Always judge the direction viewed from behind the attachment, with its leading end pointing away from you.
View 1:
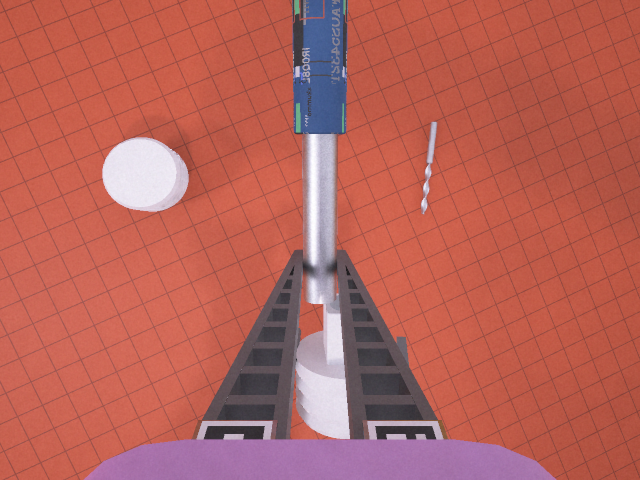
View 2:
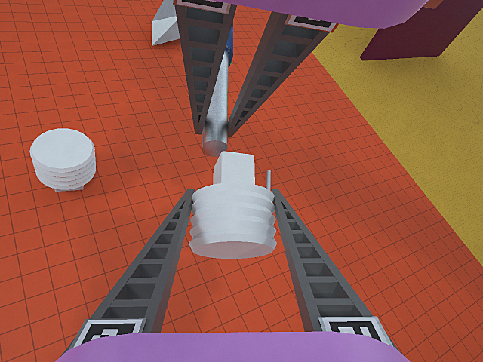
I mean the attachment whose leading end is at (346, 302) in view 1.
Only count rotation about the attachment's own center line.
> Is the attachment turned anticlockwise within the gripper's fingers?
No
